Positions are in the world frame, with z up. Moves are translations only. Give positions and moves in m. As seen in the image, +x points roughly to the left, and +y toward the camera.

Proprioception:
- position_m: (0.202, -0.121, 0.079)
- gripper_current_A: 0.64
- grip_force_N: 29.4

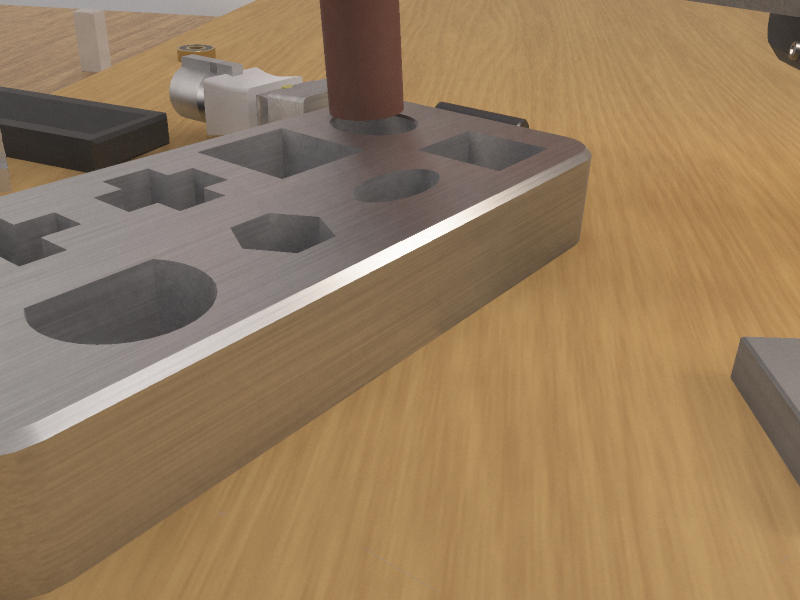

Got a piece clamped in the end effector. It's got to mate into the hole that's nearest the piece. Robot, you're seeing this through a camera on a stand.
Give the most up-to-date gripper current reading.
0.64 A
